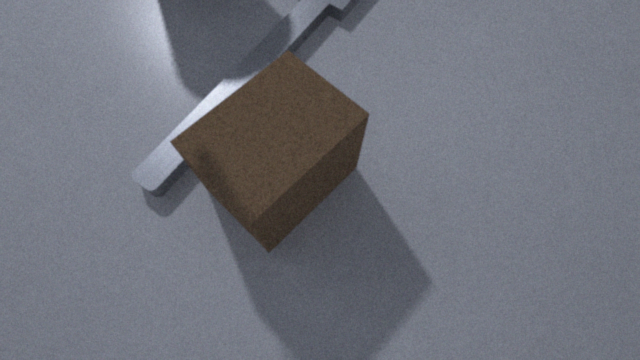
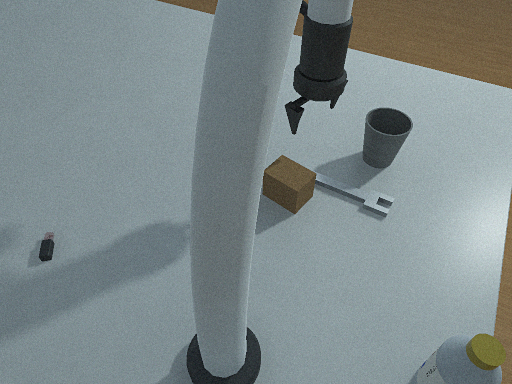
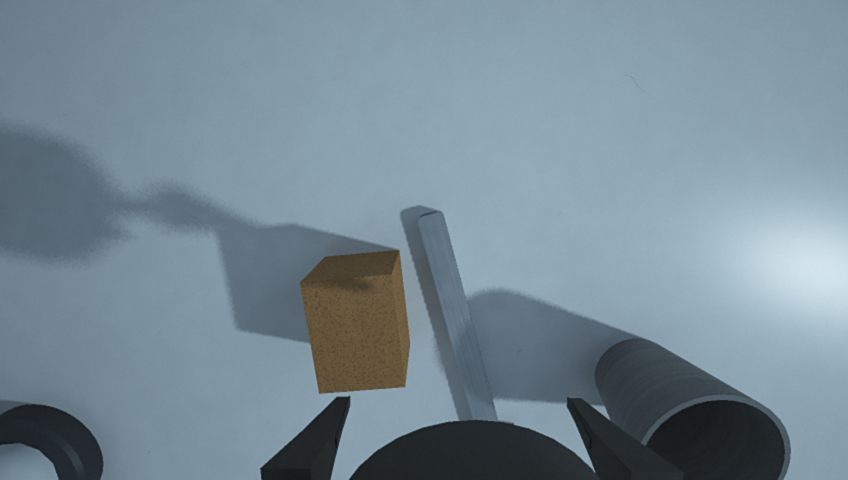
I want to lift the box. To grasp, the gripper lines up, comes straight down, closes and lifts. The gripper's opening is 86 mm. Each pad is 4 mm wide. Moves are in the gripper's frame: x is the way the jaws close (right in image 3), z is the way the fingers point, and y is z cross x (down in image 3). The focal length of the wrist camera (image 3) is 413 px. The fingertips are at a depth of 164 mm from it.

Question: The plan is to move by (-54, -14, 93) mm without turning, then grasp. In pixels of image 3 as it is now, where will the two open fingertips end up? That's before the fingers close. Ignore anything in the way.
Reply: (291, 289) and (431, 289)

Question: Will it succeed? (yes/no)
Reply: yes

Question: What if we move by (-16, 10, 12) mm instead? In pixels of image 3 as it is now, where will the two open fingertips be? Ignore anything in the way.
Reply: (320, 404) and (518, 405)

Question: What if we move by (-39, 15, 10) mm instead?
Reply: (266, 417) and (465, 419)

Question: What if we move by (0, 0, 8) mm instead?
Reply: (354, 389) and (560, 390)

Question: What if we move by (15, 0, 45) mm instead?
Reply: (396, 347) and (568, 348)
